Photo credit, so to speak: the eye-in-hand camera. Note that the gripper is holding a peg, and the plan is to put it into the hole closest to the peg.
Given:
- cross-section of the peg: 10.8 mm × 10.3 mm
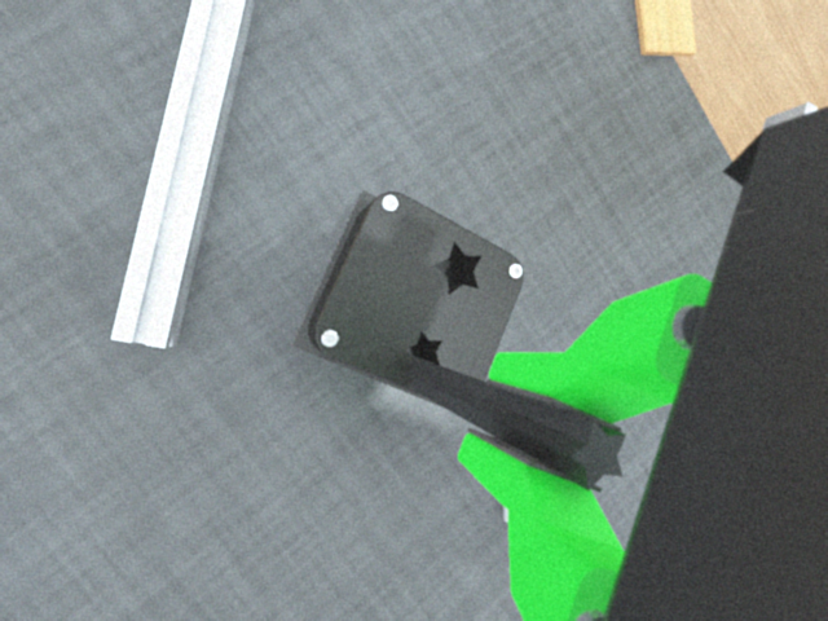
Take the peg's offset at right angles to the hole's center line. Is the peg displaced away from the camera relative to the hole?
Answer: No
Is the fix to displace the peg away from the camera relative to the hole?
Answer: Yes
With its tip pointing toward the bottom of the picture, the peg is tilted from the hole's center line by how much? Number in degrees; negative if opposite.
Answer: -1
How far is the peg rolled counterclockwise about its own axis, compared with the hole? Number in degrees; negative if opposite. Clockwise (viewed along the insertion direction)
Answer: 1
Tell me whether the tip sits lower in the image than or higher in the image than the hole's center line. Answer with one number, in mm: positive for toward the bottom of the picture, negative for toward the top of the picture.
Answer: 7.5
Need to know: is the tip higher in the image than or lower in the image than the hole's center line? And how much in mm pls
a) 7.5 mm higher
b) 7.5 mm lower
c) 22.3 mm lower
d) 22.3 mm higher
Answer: b
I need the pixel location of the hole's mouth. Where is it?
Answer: [425, 351]
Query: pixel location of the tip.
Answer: [419, 373]
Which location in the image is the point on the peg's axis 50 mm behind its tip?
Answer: [491, 406]
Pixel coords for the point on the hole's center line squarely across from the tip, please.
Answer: [428, 352]
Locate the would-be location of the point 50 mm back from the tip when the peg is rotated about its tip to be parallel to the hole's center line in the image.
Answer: [494, 402]
